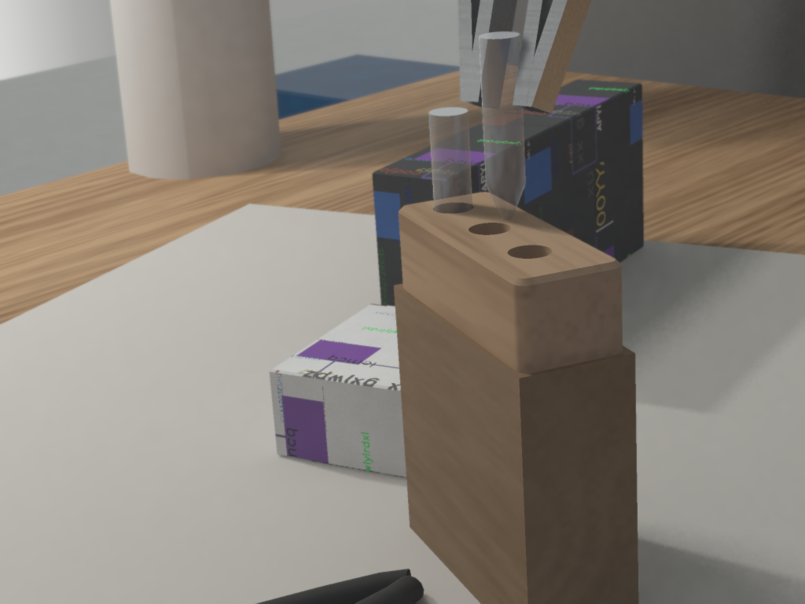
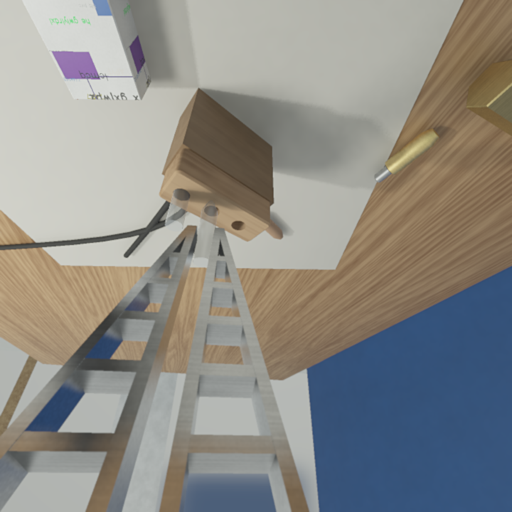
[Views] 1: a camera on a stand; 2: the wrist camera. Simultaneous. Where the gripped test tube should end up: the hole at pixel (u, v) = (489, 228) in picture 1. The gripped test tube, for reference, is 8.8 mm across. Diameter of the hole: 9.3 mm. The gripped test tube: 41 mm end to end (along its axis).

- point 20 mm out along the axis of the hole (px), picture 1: (485, 139)
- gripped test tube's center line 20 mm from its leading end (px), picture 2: (207, 228)
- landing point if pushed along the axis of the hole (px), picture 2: (211, 201)
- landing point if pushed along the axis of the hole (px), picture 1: (507, 219)
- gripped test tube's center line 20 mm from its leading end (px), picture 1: (503, 130)

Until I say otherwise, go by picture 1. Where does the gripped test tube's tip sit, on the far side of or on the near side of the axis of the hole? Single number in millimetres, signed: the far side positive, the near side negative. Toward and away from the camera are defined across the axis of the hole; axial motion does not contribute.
7
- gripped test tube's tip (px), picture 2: (211, 201)
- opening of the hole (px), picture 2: (211, 211)

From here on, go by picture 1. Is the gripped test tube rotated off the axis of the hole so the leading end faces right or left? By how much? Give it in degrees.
0 deg
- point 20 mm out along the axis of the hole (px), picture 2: (208, 237)
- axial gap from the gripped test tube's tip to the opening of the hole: 0 mm
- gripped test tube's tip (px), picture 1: (507, 218)
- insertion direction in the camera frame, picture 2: [0.01, -0.82, 0.57]

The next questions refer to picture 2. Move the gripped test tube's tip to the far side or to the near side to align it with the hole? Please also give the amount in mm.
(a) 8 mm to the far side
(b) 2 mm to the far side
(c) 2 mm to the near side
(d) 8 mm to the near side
a

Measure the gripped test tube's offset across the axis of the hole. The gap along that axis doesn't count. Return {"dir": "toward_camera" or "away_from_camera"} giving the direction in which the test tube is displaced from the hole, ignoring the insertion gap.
{"dir": "toward_camera"}
